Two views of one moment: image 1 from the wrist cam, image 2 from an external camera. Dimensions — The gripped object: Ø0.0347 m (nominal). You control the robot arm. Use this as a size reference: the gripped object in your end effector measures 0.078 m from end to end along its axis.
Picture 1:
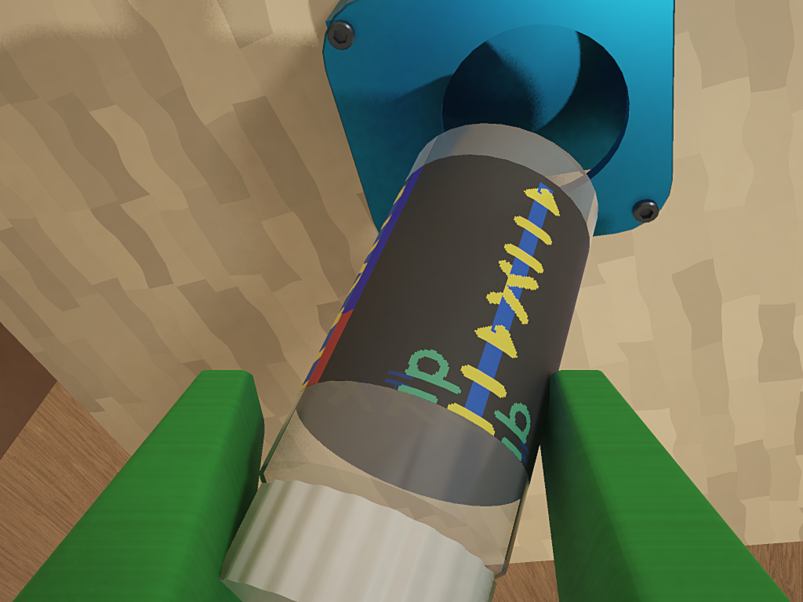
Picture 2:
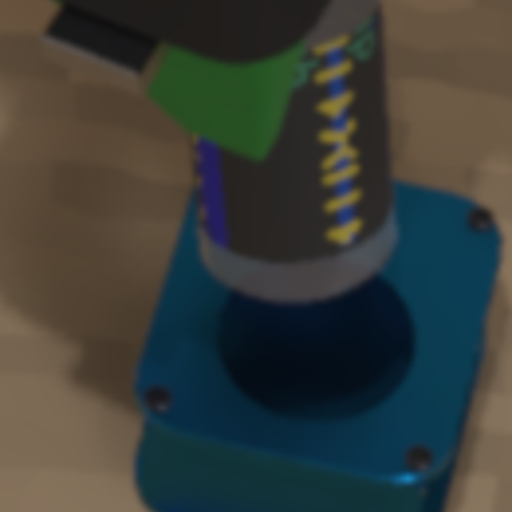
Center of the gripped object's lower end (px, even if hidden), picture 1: (503, 194)
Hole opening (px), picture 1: (532, 120)
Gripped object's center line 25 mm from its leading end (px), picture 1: (464, 297)
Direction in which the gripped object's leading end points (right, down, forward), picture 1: [0.34, -0.77, 0.54]
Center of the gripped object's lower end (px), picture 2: (298, 248)
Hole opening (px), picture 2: (316, 336)
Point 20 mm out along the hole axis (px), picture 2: (322, 275)
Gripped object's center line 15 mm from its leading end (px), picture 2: (293, 179)
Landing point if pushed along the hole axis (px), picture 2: (294, 301)
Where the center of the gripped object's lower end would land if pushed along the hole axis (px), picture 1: (504, 151)
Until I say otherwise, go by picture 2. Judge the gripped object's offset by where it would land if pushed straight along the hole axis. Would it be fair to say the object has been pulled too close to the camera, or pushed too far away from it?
pushed
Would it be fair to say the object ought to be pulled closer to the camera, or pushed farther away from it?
pulled
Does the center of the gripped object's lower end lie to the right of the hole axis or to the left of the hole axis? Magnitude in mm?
4.6 mm left
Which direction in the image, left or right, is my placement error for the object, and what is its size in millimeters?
Left, 4.6 mm
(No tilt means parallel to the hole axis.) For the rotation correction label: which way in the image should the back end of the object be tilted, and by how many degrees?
Right, 8°
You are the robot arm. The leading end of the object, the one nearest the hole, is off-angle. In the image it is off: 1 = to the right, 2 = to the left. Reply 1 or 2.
1
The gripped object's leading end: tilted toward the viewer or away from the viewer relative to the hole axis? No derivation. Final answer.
Toward
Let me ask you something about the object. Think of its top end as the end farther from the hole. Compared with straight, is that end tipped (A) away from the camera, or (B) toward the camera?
A
